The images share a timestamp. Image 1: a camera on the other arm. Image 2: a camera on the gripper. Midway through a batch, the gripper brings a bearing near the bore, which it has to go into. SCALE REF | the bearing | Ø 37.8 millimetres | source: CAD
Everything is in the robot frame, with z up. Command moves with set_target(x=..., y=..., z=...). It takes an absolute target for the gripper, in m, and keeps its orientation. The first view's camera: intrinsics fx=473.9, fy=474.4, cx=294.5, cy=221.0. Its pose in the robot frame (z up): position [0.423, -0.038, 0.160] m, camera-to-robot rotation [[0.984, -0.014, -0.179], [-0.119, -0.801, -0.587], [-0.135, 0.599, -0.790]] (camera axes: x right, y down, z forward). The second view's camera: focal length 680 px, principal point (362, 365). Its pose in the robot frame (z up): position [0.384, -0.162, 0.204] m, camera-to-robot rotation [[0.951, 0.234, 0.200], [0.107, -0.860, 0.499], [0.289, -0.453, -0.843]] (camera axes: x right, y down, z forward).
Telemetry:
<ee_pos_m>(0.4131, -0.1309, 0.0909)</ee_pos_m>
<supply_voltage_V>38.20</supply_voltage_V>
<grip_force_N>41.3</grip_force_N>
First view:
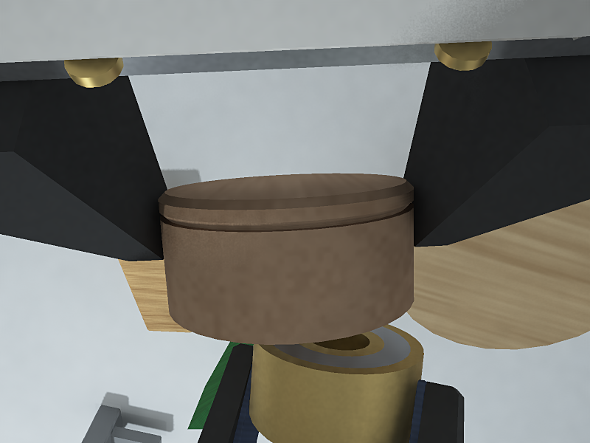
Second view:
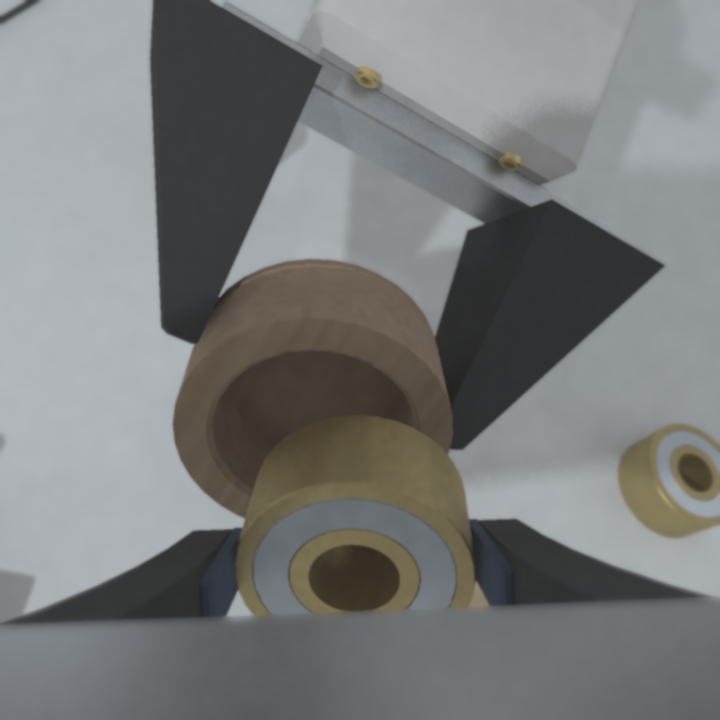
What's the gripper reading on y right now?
-0.1309 m
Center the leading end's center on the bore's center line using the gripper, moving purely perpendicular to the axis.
set_target(x=0.4035, y=-0.1295, z=0.0937)
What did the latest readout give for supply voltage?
38.20 V
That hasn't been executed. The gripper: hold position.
set_target(x=0.4131, y=-0.1309, z=0.0909)
